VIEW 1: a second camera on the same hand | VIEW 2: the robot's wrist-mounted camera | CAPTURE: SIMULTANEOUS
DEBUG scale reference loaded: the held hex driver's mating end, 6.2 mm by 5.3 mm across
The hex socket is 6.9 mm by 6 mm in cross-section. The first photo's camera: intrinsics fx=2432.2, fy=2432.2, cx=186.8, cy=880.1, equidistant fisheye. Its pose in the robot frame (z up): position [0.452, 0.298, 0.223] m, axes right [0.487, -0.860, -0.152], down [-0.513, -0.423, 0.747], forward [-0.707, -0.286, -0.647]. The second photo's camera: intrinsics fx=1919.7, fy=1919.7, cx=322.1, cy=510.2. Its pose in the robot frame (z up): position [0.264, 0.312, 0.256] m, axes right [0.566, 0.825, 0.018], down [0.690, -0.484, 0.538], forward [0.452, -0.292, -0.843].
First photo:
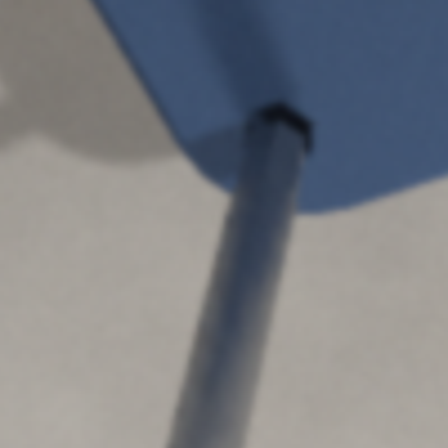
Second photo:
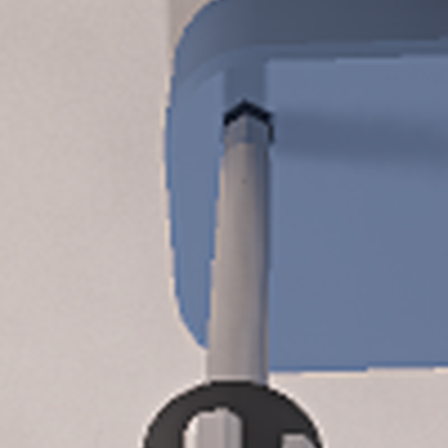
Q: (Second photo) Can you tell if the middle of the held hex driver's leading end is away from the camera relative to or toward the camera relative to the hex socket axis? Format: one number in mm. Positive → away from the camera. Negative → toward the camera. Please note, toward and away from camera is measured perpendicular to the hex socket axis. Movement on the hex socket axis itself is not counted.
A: +0.2
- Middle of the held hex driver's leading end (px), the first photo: [277, 146]
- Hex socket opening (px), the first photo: [277, 134]
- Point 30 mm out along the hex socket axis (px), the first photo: [233, 316]
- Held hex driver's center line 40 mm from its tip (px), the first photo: [216, 402]
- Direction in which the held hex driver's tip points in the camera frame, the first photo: [0.15, -0.75, 0.65]
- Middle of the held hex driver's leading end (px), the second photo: [247, 136]
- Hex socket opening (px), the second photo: [248, 128]
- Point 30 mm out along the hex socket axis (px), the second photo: [244, 226]
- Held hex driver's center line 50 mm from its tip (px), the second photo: [239, 316]
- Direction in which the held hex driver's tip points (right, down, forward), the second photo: [-0.02, -0.54, 0.84]
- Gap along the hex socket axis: 2.1 mm
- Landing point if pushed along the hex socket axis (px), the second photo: [247, 129]
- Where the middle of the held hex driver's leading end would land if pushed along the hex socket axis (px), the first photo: [279, 135]

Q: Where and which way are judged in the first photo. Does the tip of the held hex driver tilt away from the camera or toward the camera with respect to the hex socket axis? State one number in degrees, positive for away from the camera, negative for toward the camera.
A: 0
